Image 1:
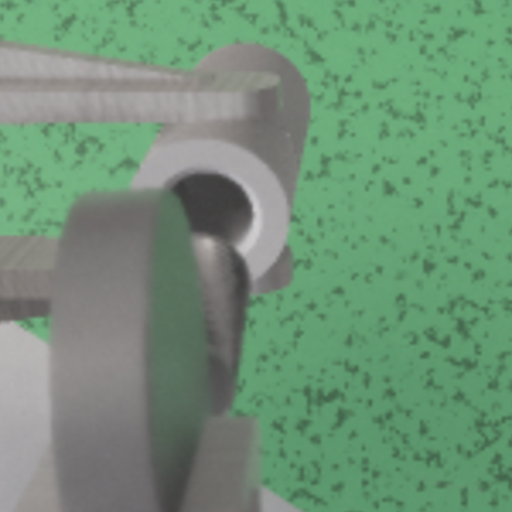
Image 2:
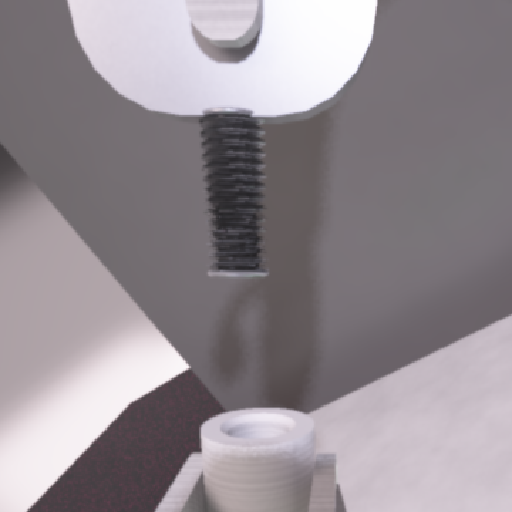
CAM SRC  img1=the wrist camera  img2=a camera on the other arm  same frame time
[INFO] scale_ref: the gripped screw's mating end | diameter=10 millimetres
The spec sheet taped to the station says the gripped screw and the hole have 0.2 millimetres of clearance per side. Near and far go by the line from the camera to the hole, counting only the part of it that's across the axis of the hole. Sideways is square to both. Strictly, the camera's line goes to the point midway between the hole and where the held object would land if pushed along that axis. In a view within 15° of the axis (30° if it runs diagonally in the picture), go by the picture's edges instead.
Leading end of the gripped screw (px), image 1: x=201, y=278
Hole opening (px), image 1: x=207, y=217
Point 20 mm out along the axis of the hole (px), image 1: x=183, y=284
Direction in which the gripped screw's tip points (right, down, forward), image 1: [-0.07, -0.38, 0.92]
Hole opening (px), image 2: x=258, y=425
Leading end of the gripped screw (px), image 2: x=238, y=275
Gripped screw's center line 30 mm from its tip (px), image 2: x=229, y=69
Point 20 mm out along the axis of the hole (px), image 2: x=252, y=305
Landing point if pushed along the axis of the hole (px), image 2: x=246, y=420
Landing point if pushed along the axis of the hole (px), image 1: x=228, y=196
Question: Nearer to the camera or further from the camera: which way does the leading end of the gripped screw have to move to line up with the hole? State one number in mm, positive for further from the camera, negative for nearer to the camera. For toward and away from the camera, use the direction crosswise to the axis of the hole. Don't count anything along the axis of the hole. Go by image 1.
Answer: +3
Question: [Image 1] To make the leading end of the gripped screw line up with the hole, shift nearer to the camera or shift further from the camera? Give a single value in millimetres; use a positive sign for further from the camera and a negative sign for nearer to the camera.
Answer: +3
